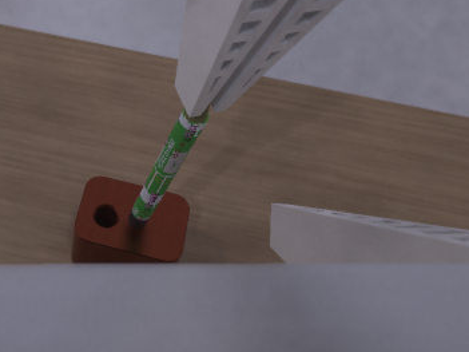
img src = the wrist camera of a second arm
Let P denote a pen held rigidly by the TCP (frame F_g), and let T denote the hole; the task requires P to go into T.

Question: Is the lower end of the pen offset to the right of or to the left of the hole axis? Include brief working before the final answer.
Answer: Leading end at (136, 220), hole at (106, 215)
Gap along the axis ≈ 0.8 mm
Pushed straight in, it lands at (136, 221)
Its miss has a component of 30.7 px to the right
Scale that way ≈ 2.08 px/mm
Offset = 30.7 / 2.08 = 14.8 mm
Answer: Right
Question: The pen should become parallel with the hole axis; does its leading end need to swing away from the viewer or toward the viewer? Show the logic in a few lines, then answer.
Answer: Leading end at (136, 220)
50 mm back along its center line: (163, 172)
If it were straight, that would be at (154, 162)
The difference has a component of 6.5 px toward the viewer
At about 2.02 px/mm, that's 6.5 / 2.02 = 3.2 mm
Its top leans asin(3.2 / 50) = 4° that way, so its leading end points away from the viewer
Answer: Toward
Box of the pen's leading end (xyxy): [129, 213, 144, 227]
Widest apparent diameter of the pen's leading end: 15 px
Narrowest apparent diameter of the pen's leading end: 13 px
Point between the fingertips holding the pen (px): (199, 98)
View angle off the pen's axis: 26°
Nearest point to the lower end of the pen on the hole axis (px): (106, 215)
